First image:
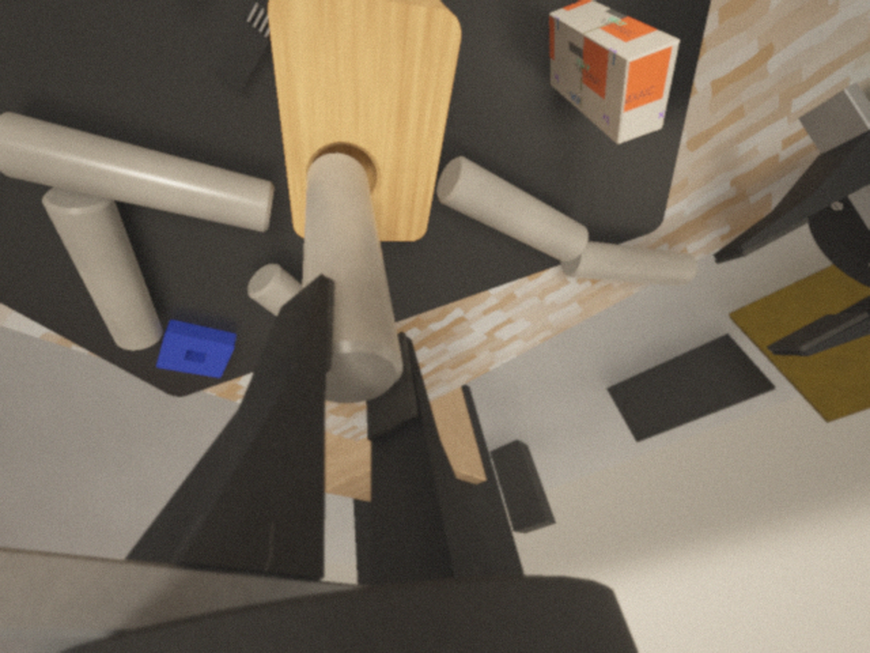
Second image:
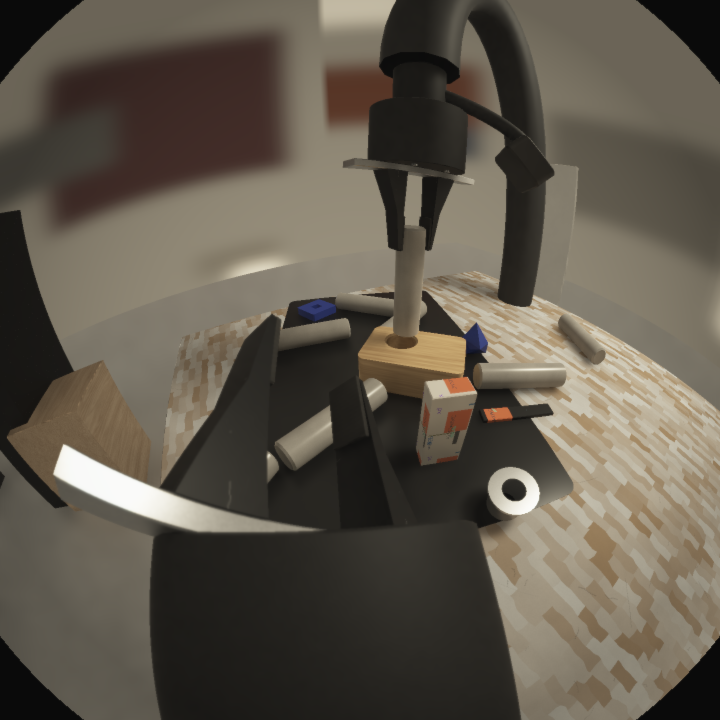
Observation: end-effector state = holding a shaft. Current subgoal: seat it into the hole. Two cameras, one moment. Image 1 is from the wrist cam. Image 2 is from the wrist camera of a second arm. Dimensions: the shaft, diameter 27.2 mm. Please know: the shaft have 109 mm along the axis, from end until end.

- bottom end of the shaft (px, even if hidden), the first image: (337, 181)
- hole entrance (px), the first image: (344, 179)
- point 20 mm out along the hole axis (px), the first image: (346, 202)
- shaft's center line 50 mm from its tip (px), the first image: (342, 246)
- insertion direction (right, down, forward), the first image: [-0.17, -0.75, 0.64]
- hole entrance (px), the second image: (401, 340)
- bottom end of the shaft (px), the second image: (405, 332)
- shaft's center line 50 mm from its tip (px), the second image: (408, 287)
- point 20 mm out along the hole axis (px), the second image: (401, 323)
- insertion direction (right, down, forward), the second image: [0.05, 0.83, 0.56]
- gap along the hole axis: 9 mm
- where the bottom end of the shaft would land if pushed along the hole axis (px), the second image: (405, 339)
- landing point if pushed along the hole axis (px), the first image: (337, 172)
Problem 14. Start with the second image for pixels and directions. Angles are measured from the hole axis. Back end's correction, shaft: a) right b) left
b
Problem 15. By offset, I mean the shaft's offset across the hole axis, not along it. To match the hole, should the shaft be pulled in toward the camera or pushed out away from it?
Pulled in
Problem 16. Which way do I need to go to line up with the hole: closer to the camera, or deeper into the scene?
Closer to the camera.
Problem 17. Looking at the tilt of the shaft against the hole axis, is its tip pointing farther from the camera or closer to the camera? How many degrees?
farther, 1 degree
